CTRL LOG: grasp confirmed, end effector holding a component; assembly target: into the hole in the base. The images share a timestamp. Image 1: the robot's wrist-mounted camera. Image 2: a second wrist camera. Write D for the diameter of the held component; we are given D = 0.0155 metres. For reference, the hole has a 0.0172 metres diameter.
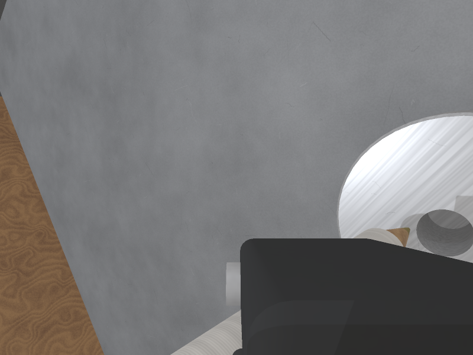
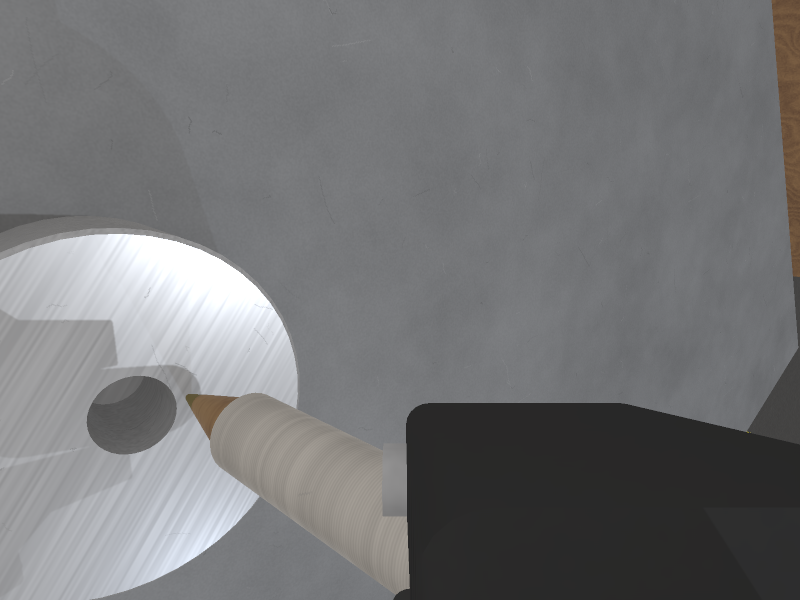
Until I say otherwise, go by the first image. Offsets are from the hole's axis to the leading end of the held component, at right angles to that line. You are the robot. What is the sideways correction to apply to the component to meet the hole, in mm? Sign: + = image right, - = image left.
+10.8 mm

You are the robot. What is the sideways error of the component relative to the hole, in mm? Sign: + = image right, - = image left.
-10.8 mm

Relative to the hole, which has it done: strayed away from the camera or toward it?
away

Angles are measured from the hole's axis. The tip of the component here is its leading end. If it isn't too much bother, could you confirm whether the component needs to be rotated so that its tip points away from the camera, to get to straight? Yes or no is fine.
Yes

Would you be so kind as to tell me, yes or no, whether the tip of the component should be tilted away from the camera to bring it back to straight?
Yes

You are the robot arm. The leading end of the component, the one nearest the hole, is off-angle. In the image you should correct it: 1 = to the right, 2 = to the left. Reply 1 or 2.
2

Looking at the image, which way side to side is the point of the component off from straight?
Right

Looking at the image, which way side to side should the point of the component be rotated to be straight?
Left
